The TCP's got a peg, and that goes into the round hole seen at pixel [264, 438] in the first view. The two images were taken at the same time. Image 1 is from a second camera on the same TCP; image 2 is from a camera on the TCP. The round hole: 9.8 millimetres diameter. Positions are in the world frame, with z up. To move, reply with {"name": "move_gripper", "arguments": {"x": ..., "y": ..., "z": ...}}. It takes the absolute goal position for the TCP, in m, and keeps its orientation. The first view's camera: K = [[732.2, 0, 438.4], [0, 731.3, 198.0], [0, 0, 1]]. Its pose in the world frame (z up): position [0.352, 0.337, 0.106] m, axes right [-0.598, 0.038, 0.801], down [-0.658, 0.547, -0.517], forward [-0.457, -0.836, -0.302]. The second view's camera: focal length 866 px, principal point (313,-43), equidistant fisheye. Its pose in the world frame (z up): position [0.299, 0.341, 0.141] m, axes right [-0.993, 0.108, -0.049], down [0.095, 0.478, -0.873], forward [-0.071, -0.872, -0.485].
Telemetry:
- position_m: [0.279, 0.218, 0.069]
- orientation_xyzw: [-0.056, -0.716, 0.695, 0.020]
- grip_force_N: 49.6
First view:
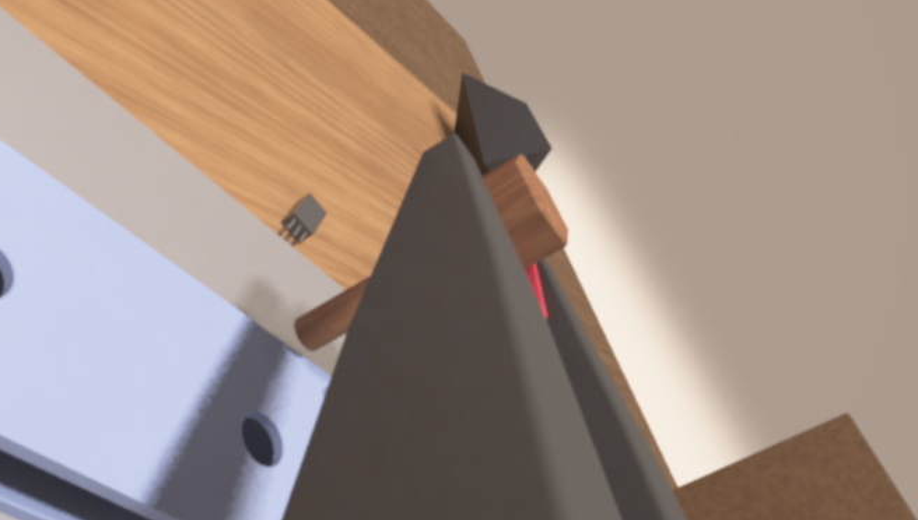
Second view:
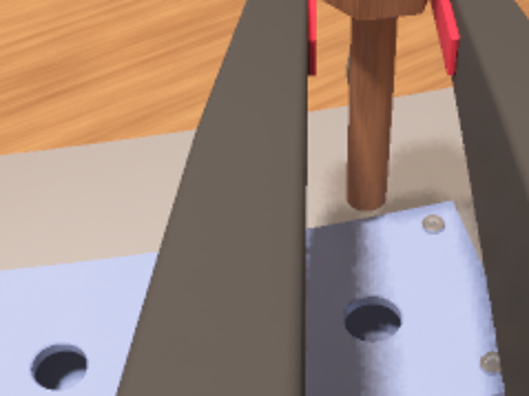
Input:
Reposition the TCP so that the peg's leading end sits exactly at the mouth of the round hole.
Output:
{"name": "move_gripper", "arguments": {"x": 0.282, "y": 0.244, "z": 0.066}}

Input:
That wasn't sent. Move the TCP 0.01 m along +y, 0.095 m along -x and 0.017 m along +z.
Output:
{"name": "move_gripper", "arguments": {"x": 0.184, "y": 0.228, "z": 0.086}}
